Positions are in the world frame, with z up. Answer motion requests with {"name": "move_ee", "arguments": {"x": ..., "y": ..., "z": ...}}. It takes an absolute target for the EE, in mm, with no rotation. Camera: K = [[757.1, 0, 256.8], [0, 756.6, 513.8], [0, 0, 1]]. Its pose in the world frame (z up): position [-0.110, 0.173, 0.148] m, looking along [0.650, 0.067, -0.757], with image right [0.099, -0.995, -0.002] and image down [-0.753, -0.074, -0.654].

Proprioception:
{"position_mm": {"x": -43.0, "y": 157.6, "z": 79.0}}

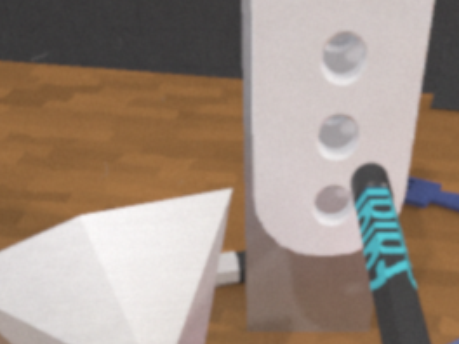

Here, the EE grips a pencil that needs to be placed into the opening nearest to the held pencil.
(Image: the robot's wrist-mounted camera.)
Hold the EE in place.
{"name": "move_ee", "arguments": {"x": -43.0, "y": 157.6, "z": 79.0}}
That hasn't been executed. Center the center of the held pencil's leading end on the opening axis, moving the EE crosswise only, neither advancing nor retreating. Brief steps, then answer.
Now at {"x": -43.0, "y": 157.6, "z": 79.0}
Move by {"x": -0.4, "y": 4.2, "z": -2.0}
x: -43.0 - 0.4 = -43.4
y: 157.6 + 4.2 = 161.8
z: 79.0 - 2.0 = 77.0
Answer: {"name": "move_ee", "arguments": {"x": -43.4, "y": 161.8, "z": 77.0}}
